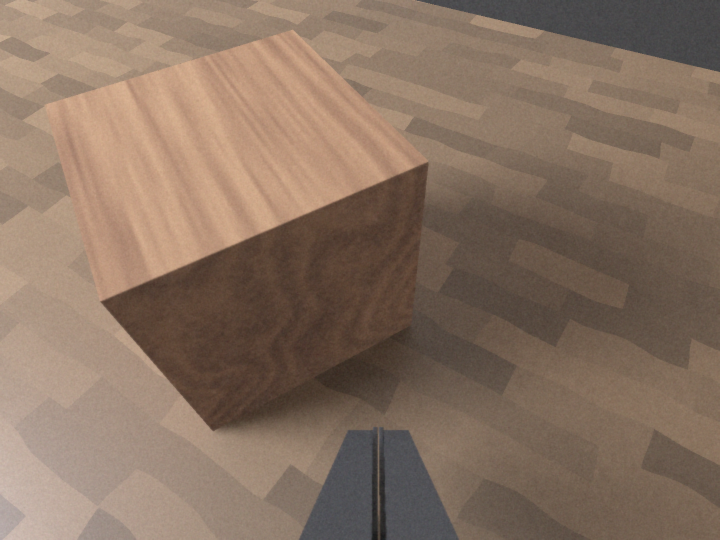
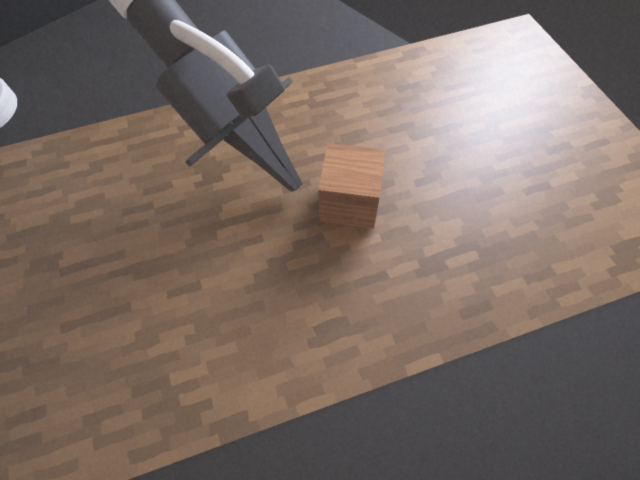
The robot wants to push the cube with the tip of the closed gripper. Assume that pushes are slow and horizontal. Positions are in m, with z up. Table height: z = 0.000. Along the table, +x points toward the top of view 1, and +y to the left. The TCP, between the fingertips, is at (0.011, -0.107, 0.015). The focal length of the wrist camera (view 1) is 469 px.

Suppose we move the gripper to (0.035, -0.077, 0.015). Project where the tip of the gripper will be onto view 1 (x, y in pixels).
(238, 342)

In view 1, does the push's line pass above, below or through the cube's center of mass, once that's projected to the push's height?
Below it

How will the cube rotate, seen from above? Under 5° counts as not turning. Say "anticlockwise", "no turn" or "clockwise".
clockwise
